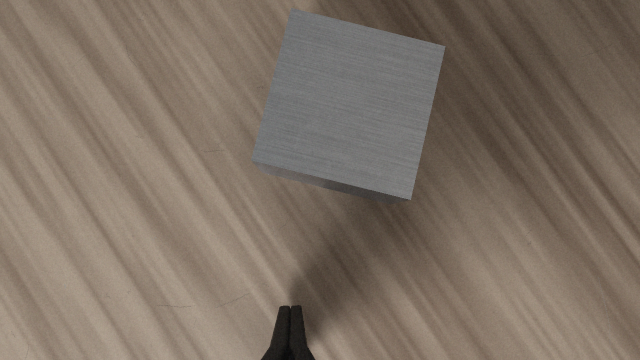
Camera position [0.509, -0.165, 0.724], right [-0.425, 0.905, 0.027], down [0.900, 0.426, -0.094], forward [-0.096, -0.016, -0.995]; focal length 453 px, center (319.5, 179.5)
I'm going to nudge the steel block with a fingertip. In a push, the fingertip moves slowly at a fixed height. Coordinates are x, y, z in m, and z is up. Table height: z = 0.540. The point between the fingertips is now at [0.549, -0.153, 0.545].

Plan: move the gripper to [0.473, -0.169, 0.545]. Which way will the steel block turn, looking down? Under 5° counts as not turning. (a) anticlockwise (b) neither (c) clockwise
b
